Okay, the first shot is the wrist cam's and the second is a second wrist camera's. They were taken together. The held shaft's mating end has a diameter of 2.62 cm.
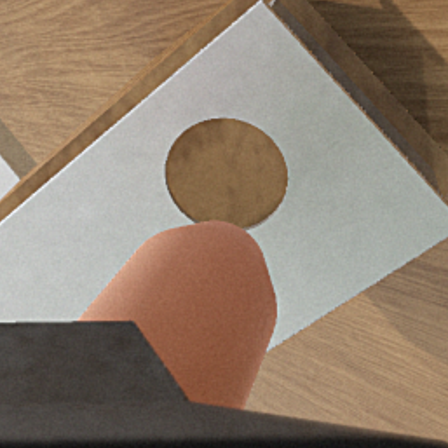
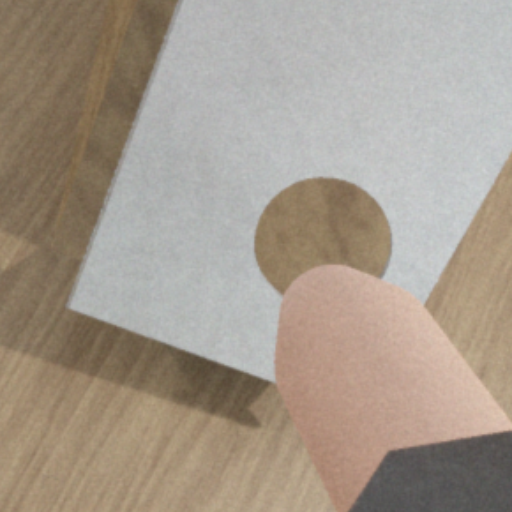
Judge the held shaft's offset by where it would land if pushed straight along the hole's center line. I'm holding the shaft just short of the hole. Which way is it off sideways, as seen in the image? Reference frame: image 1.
Right.
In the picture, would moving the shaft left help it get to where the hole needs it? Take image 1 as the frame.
Yes
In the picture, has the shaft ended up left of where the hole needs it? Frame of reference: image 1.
No
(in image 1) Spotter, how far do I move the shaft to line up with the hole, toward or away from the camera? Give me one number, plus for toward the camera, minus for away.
+3.8 mm
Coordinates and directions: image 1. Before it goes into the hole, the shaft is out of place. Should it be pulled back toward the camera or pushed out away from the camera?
Pulled back
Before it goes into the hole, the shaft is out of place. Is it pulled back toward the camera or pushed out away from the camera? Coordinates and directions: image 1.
Pushed out
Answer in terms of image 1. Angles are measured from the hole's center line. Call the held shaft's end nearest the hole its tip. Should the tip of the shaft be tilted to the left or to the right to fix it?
The tip should be tilted to the left.
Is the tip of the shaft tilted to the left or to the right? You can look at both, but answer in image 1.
The tip is tilted to the right.
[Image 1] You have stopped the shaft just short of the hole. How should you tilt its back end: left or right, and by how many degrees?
Right, 6°
